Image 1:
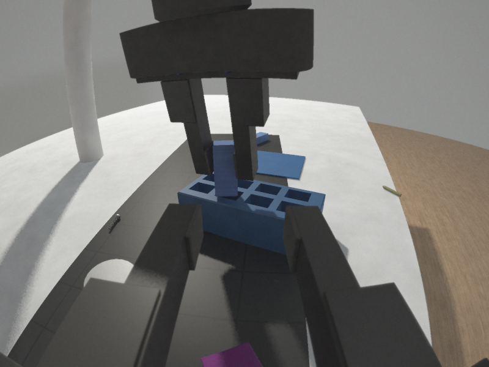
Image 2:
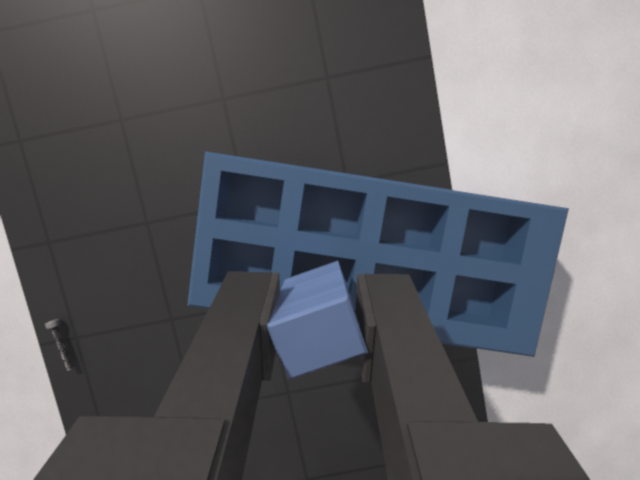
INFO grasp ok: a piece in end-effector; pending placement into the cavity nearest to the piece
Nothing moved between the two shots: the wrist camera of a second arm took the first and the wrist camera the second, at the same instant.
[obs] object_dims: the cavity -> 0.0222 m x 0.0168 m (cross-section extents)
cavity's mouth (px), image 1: (229, 193)
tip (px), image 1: (226, 192)
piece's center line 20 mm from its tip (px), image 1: (225, 172)
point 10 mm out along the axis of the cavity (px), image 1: (228, 184)
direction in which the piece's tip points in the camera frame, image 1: [0.00, 0.89, 0.45]
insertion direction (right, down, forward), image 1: [0.00, 0.89, 0.45]
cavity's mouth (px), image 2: (321, 277)
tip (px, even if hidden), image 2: (318, 288)
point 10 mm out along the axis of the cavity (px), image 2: (321, 284)
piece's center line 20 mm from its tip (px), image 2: (317, 304)
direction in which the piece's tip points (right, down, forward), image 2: [0.00, -0.12, 0.99]
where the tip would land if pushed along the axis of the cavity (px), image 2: (318, 286)
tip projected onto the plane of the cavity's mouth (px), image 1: (226, 195)

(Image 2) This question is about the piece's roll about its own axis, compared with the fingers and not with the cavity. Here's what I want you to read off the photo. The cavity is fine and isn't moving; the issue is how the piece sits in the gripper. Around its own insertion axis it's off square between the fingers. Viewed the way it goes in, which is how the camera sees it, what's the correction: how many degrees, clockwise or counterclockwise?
21 degrees clockwise

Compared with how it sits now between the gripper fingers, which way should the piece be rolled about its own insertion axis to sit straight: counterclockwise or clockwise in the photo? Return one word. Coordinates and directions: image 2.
clockwise

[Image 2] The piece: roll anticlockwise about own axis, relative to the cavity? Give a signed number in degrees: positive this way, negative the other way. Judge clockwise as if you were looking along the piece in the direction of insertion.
28

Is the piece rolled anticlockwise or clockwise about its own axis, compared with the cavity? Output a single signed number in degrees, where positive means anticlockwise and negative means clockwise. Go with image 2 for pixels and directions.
28

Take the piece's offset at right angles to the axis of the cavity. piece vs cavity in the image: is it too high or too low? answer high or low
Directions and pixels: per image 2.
low

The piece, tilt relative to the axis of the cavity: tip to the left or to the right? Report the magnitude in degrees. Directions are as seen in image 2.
0°

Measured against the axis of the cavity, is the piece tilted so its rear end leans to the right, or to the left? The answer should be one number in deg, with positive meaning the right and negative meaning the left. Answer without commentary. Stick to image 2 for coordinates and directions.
0

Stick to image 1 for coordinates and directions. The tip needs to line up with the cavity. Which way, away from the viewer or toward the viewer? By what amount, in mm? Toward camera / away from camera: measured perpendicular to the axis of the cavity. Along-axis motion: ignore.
away, 3 mm

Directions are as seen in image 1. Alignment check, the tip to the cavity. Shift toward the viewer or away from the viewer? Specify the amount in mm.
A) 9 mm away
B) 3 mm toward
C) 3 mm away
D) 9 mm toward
C
